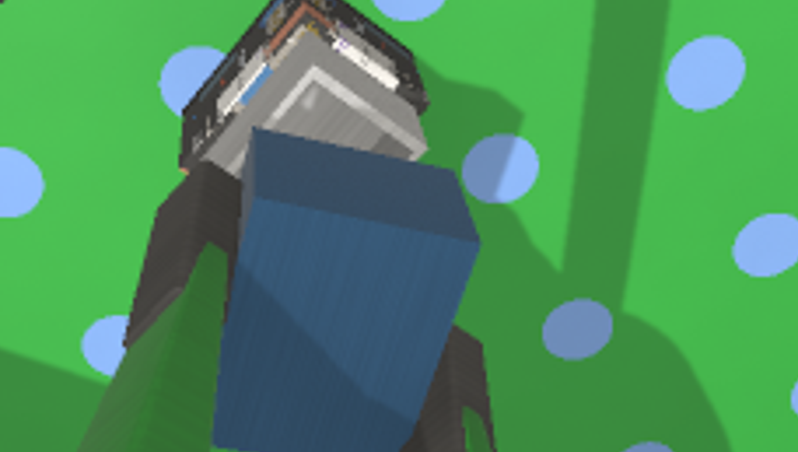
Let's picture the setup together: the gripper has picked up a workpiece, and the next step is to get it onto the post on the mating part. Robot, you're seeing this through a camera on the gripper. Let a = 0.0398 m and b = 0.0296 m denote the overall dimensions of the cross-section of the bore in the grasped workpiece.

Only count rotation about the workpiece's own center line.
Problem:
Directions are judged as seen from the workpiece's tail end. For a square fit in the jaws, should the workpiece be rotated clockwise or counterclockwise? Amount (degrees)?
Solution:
Clockwise, 24 degrees
